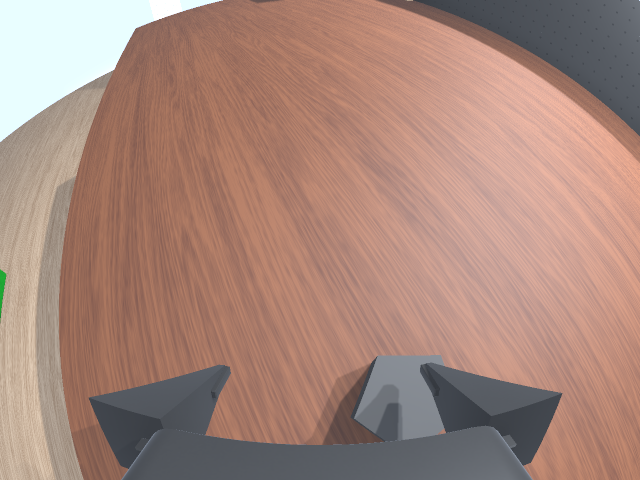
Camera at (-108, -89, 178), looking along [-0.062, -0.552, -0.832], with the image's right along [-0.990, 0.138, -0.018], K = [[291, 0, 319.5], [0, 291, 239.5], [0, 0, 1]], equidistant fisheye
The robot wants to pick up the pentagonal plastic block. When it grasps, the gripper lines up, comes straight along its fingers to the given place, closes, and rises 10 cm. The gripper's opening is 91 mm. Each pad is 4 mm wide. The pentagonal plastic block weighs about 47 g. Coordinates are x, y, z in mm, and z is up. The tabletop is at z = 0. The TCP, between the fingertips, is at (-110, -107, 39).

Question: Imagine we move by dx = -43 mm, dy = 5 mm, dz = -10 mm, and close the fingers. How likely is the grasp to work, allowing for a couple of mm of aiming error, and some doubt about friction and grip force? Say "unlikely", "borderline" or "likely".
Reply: unlikely

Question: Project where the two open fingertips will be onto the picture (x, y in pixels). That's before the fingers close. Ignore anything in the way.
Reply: (321, 374) and (486, 359)

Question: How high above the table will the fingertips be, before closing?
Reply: 29 mm
